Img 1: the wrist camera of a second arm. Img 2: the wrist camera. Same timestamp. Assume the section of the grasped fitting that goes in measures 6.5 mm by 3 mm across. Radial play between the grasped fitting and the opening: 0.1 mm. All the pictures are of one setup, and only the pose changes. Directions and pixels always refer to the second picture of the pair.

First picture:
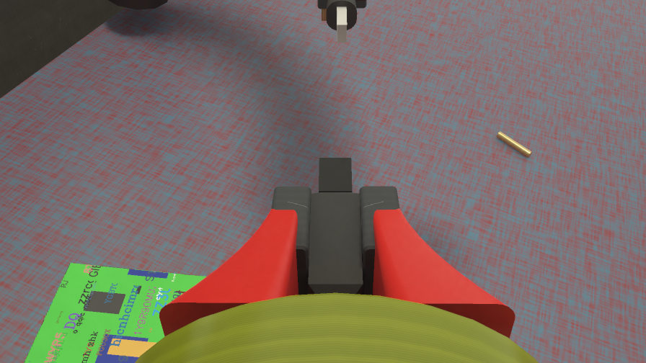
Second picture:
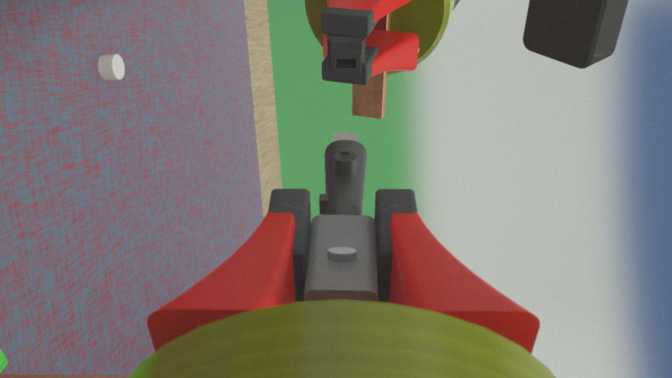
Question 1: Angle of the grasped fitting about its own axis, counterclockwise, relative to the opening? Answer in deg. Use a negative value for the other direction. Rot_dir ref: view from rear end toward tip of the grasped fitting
0
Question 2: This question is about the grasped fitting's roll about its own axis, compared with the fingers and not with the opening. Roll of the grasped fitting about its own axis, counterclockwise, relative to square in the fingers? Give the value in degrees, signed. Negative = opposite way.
0
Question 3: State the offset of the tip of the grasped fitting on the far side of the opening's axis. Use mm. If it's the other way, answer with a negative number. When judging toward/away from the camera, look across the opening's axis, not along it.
-2.1
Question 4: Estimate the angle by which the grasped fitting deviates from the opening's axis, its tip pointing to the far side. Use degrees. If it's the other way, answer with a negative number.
0
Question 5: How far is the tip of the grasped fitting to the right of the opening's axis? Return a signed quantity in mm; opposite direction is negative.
1.0
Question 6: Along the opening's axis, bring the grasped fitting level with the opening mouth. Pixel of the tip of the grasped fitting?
(348, 58)

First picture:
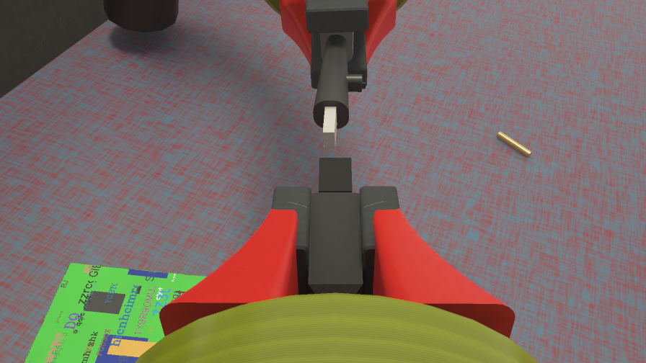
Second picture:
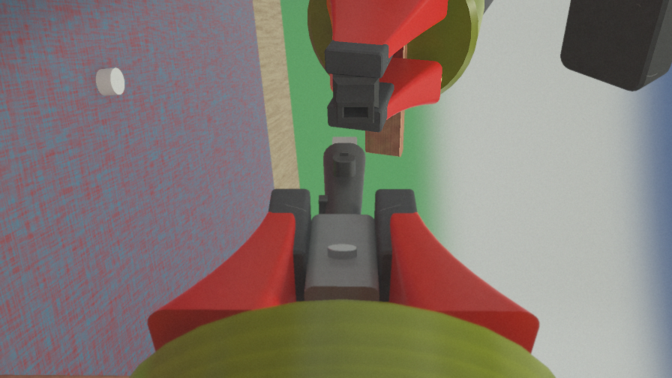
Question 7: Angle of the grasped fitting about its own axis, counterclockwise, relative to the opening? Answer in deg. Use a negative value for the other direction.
-2
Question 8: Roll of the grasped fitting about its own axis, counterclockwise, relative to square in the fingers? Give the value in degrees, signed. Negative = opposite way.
0
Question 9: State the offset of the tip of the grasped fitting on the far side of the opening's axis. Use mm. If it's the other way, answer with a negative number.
1.7
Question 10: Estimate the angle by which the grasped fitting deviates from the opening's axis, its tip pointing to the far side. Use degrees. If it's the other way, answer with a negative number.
3
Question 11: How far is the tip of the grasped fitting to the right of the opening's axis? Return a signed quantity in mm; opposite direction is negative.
-2.6
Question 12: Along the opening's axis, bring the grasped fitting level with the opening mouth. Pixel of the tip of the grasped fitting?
(346, 117)

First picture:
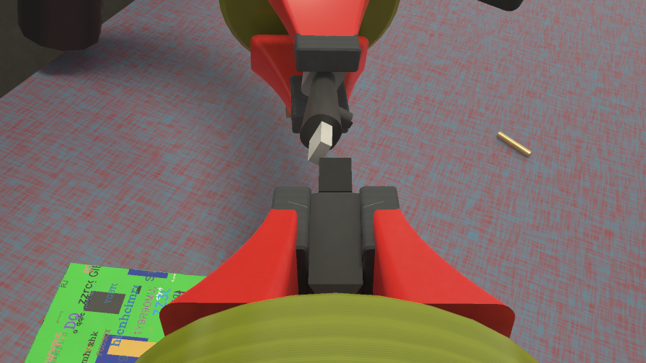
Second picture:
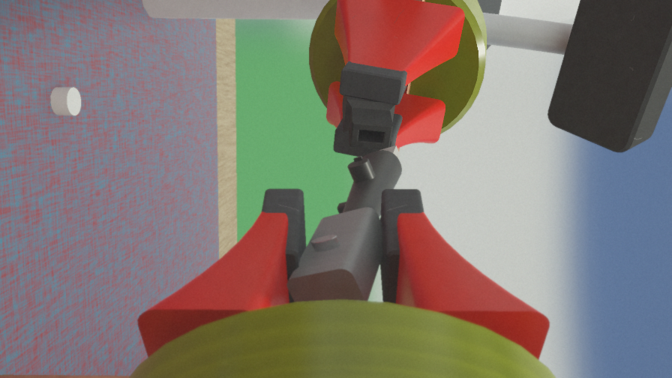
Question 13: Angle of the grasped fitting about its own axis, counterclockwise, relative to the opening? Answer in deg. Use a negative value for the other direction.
29
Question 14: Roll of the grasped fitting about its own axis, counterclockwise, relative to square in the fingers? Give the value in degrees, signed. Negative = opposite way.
23
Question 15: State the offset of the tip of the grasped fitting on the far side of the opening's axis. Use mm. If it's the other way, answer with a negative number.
4.8
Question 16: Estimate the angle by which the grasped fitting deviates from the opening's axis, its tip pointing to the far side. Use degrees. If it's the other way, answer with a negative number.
4
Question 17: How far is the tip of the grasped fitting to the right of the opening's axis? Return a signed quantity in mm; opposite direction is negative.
3.7
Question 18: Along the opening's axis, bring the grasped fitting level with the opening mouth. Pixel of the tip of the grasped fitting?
(386, 150)

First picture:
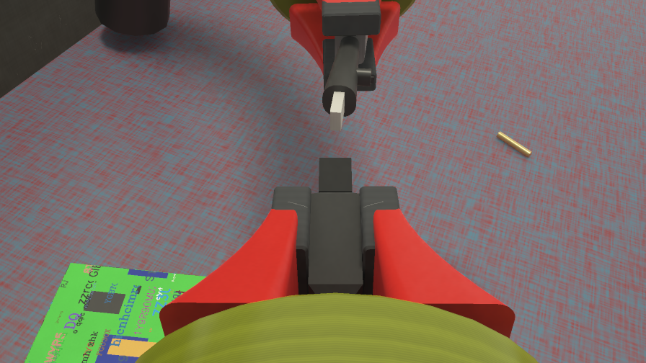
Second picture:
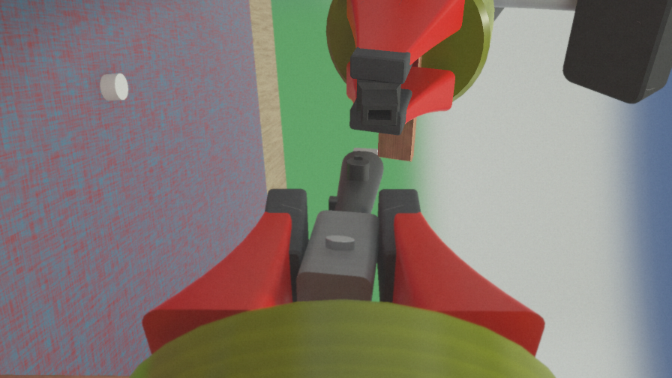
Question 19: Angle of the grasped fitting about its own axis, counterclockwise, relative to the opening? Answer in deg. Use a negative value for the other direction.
0
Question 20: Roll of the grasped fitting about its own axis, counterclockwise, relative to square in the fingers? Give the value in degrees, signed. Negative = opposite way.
-1
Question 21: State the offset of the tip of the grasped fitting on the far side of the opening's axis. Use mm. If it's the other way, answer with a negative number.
-0.3
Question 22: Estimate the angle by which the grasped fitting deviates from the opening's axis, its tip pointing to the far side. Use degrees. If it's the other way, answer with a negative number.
7
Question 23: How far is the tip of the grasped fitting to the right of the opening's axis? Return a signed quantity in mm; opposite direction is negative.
-4.3
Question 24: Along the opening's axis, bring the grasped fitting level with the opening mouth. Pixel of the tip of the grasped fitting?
(365, 115)

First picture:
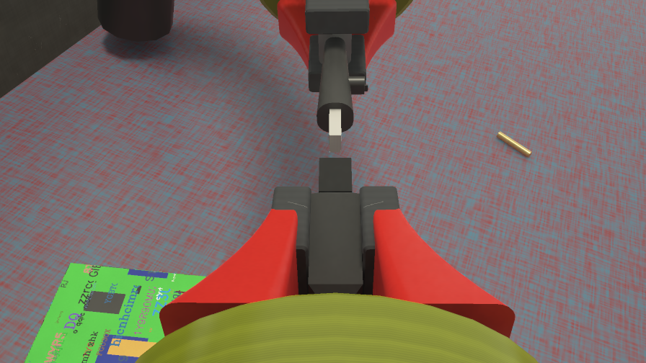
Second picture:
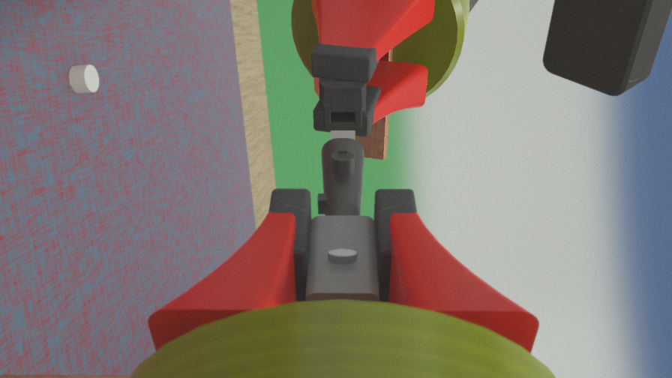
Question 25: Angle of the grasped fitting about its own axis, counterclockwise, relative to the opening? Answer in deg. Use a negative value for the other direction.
0
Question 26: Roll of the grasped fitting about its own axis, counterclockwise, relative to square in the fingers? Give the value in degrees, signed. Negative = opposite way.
0
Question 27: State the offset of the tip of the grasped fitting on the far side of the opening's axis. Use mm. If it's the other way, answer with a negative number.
0.0
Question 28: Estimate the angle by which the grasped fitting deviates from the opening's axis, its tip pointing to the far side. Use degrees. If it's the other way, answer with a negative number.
0
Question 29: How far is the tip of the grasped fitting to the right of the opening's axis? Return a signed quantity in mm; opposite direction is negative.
0.0
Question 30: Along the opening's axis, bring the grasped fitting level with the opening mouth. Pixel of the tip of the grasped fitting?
(342, 117)
